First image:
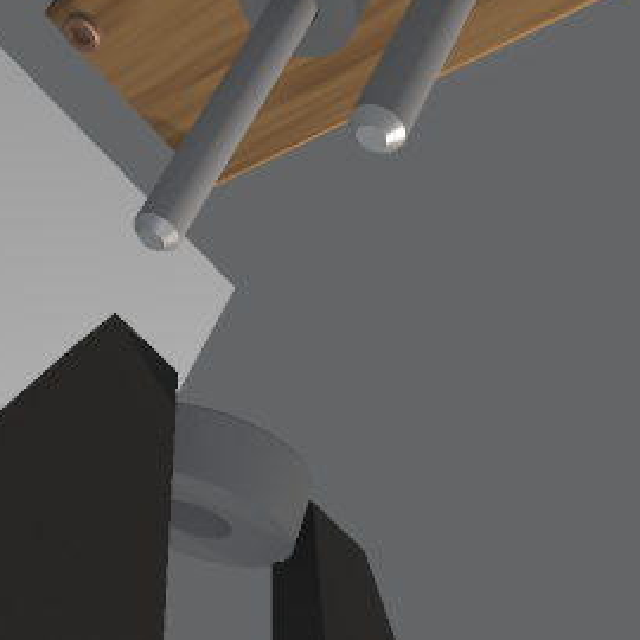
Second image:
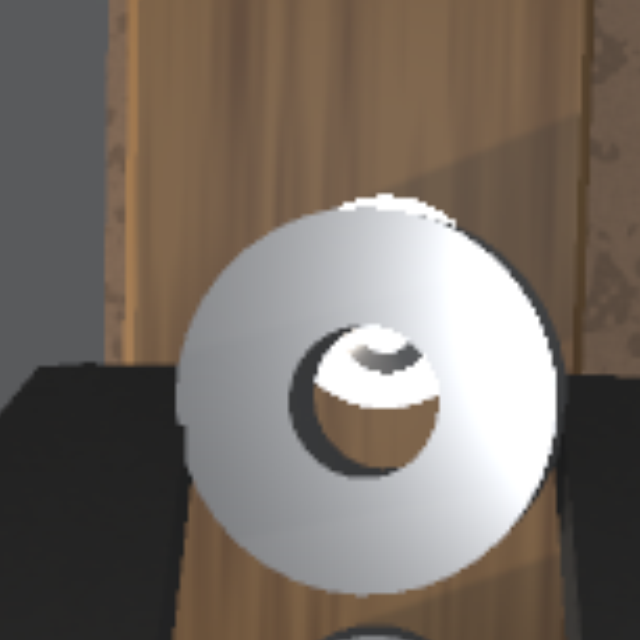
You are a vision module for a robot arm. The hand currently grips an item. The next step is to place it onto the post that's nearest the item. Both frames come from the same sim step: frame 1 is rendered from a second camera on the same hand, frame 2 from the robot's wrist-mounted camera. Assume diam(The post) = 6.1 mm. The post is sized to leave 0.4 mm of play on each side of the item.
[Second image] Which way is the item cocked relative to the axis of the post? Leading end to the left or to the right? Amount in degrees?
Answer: Right, 9.3°
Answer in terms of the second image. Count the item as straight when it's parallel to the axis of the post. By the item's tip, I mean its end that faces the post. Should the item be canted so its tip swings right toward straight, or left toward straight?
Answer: Left
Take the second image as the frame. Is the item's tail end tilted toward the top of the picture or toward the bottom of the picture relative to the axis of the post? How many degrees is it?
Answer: Up, 1.5°
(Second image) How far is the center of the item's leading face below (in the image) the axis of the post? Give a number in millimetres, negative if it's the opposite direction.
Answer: 1.4
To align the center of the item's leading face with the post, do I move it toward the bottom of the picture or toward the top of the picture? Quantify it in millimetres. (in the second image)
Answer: Up, 1.4 mm
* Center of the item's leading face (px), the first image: (214, 455)
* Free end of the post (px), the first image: (371, 138)
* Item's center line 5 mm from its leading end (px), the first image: (196, 506)
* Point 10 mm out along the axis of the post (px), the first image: (335, 207)
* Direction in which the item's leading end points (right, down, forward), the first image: [0.30, -0.87, 0.38]
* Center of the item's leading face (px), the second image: (385, 395)
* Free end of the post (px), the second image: (386, 327)
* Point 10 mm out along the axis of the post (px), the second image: (386, 335)
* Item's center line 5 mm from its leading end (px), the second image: (367, 400)
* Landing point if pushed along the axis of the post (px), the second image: (383, 349)
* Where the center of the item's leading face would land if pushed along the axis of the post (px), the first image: (382, 134)
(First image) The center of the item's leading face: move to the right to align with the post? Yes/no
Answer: No
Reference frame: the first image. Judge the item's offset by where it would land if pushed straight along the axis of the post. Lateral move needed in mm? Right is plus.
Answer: -0.8 mm
